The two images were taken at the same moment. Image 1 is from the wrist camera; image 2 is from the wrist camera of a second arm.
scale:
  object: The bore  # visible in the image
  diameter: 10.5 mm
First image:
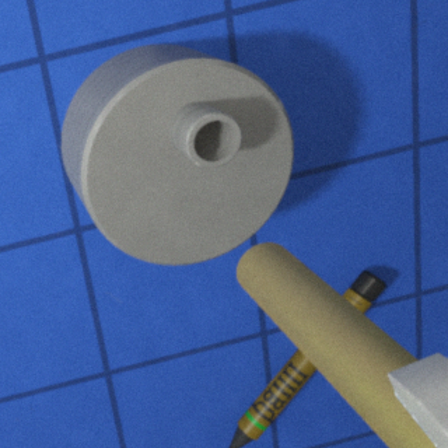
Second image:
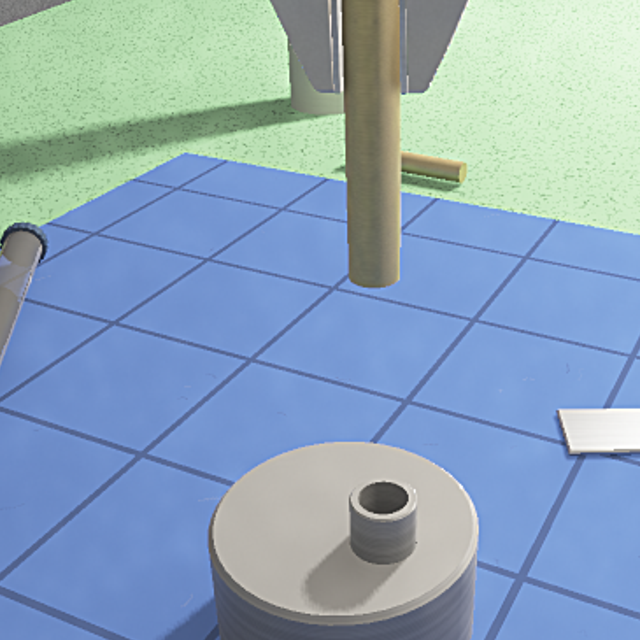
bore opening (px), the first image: [214, 141]
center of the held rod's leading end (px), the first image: [264, 268]
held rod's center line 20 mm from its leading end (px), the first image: [334, 336]
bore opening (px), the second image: [383, 497]
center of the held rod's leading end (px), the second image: [374, 276]
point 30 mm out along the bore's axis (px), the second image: [382, 375]
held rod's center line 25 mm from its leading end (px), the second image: [372, 154]
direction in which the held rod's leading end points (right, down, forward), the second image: [-0.01, 0.86, 0.51]
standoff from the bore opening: 44.3 mm
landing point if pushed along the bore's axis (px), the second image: [376, 457]
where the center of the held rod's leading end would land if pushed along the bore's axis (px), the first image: [172, 180]
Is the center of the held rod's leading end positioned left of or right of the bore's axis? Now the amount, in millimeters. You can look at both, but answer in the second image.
1.4 mm left
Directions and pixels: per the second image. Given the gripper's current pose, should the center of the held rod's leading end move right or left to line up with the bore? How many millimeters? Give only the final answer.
1.4 mm right
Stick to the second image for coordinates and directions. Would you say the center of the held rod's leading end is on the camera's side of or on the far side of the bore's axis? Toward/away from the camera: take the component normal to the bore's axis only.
far side
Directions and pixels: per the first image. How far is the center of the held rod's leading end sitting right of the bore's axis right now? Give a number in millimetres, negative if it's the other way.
-9.8
